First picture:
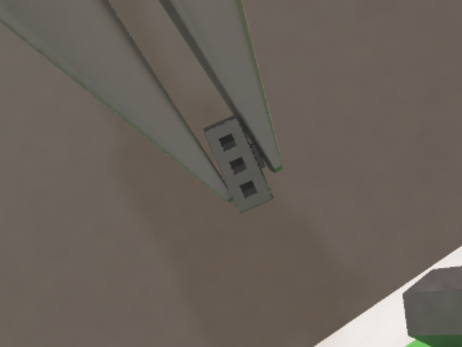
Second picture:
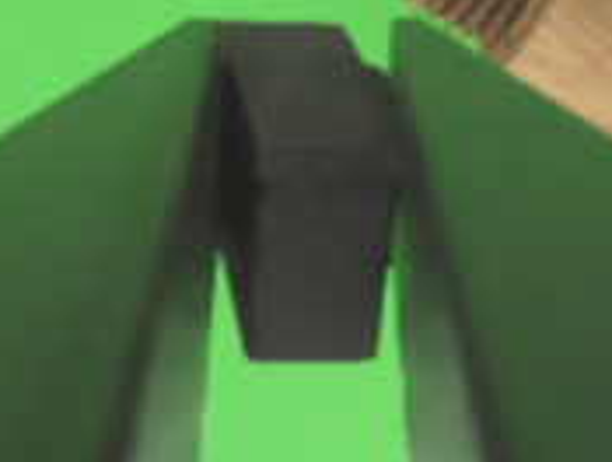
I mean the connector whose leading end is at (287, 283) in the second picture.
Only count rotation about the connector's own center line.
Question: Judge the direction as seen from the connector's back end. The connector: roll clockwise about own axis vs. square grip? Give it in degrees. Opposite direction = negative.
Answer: -9
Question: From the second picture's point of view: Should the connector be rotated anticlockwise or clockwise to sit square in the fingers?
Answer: Clockwise
